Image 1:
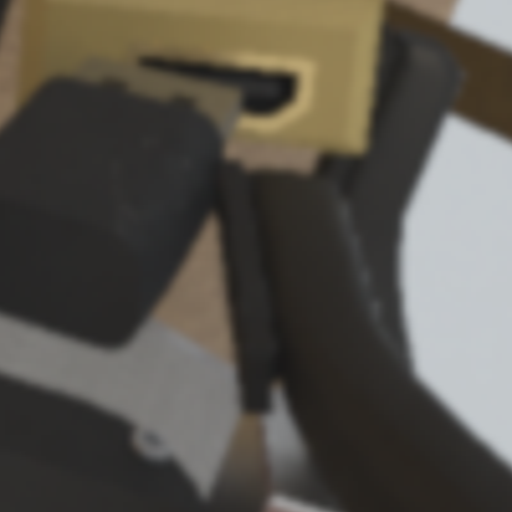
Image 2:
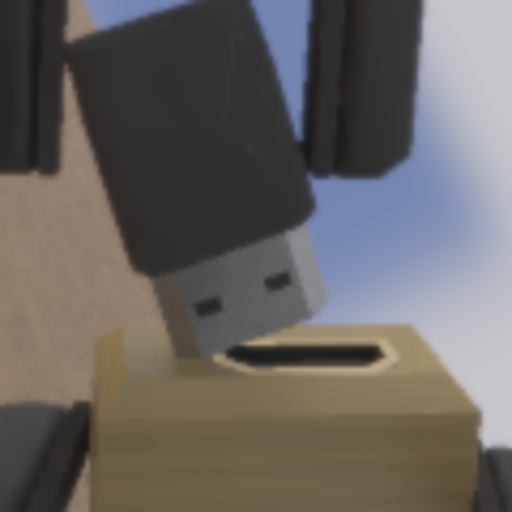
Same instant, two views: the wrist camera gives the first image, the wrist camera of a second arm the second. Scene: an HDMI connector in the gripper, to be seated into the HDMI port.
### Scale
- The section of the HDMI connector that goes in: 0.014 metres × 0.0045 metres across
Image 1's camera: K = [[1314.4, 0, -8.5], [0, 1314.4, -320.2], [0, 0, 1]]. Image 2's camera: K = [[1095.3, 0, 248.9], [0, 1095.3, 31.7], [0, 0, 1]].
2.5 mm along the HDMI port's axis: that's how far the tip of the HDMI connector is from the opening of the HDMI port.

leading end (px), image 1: [163, 95]
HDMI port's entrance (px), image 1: [217, 87]
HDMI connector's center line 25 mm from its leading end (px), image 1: [51, 242]
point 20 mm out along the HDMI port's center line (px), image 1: [236, 214]
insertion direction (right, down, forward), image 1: [0.10, -0.17, 0.98]
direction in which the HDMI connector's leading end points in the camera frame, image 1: [0.43, -0.14, 0.89]
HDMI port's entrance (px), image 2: [305, 356]
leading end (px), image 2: [252, 329]
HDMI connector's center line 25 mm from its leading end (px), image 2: [167, 57]
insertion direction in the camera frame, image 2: [-0.06, 0.99, 0.13]
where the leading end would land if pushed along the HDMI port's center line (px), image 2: [251, 356]
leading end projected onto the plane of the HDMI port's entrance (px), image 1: [162, 81]
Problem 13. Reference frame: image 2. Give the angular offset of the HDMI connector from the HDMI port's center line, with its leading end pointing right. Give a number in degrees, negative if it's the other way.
20
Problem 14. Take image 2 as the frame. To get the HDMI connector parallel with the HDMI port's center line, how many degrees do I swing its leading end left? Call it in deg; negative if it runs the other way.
20
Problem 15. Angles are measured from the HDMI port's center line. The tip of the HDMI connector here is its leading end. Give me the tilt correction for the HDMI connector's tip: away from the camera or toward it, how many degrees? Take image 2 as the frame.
Toward the camera, 5°
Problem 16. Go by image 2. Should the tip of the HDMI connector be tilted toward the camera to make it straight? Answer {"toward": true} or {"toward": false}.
{"toward": true}
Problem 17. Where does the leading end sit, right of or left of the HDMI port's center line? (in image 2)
left
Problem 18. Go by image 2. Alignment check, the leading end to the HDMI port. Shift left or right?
right
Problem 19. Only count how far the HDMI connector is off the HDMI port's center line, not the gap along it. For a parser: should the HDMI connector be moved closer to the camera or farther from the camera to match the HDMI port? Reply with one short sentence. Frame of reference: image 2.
It should be moved farther from the camera.
